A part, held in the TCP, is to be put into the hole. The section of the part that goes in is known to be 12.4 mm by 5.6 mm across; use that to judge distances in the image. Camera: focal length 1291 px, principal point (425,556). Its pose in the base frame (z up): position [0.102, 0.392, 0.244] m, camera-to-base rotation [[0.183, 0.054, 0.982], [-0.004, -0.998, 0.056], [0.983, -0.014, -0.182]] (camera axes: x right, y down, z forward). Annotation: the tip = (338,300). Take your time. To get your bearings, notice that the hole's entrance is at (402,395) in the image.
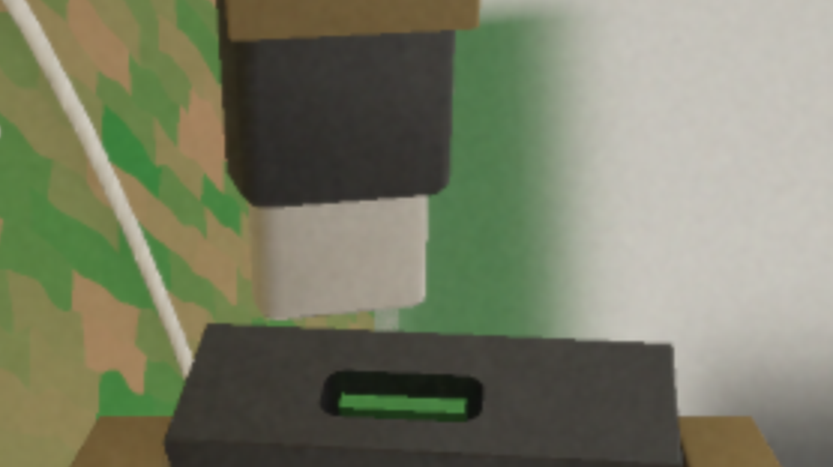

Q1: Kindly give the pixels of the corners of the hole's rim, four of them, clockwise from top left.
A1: (327,369), (485,376), (480,423), (316,415)

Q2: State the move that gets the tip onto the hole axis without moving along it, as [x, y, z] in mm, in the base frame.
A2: [0.9, 0.1, 4.4]

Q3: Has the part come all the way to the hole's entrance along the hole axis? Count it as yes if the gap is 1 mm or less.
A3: no

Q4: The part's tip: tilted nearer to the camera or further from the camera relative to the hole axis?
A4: nearer

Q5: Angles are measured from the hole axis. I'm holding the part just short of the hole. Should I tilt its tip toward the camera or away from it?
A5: Away from the camera.

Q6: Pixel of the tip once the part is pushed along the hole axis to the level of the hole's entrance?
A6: (345,397)

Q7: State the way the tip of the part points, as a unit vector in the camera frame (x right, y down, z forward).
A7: [-0.03, 0.83, 0.56]

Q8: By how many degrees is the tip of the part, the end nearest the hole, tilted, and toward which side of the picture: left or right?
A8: 3° to the left

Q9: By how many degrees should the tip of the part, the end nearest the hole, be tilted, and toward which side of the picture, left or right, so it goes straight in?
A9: 3° to the right

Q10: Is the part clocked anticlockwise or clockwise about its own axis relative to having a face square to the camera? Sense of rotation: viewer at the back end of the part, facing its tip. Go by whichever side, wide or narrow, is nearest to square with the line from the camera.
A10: anticlockwise

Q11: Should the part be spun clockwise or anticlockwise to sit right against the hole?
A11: clockwise

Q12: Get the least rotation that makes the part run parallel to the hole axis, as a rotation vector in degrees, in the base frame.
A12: [0, -2, 11]

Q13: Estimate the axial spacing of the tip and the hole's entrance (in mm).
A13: 9.1

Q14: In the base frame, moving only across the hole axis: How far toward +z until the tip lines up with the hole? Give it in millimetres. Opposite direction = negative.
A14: 4.4

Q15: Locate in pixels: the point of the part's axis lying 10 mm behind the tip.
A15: (337,165)
